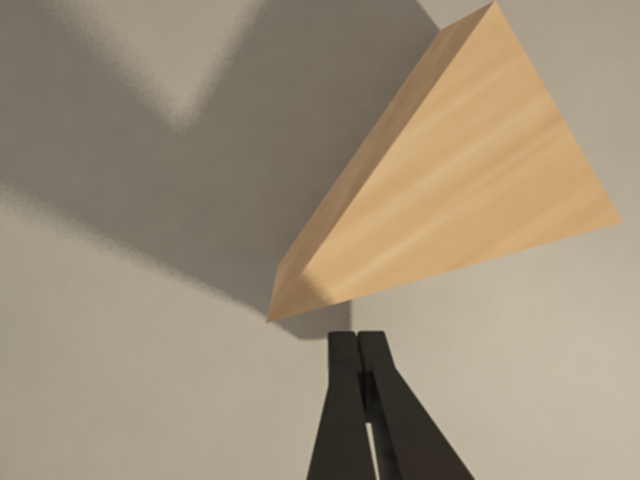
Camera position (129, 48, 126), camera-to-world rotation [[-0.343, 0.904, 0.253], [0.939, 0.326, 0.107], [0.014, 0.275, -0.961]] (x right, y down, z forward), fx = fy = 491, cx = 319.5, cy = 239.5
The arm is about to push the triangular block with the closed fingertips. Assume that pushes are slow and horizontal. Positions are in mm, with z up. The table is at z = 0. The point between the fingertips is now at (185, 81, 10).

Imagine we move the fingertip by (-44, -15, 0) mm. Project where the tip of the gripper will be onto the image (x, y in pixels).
(364, 179)

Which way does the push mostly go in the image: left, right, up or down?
up

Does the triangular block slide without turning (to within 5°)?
No
